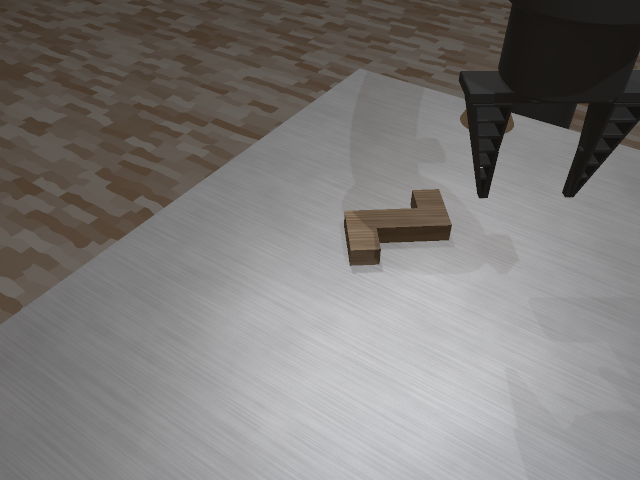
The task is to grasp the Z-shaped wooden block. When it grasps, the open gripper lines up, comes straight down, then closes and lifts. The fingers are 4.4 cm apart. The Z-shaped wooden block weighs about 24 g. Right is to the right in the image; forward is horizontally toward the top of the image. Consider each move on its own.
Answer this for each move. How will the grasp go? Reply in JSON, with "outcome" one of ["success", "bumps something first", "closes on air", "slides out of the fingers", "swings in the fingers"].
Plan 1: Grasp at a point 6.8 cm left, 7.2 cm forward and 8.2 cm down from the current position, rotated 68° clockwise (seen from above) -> {"outcome": "success"}
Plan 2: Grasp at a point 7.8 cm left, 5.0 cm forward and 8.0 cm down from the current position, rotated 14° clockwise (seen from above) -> {"outcome": "success"}
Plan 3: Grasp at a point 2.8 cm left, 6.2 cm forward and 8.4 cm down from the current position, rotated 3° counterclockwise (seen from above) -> {"outcome": "bumps something first"}
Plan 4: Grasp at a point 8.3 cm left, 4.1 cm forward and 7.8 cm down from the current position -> {"outcome": "success"}
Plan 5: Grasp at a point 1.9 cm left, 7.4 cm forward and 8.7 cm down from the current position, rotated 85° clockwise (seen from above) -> {"outcome": "bumps something first"}
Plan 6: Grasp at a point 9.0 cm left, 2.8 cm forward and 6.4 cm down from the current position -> {"outcome": "closes on air"}
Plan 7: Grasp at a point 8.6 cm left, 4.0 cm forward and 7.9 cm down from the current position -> {"outcome": "success"}
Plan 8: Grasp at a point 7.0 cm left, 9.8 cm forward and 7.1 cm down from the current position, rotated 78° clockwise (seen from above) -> {"outcome": "closes on air"}
